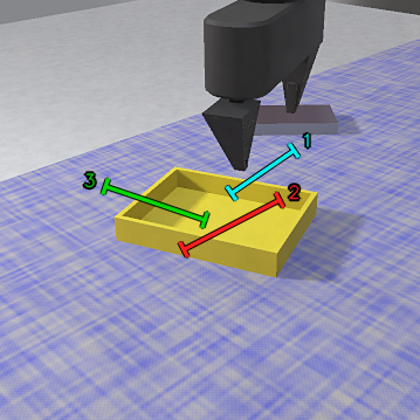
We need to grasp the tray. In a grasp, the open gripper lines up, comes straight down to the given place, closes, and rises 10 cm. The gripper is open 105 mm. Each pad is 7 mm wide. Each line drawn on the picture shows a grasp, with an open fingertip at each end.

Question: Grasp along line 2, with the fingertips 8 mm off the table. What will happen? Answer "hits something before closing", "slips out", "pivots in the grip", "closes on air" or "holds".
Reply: hits something before closing
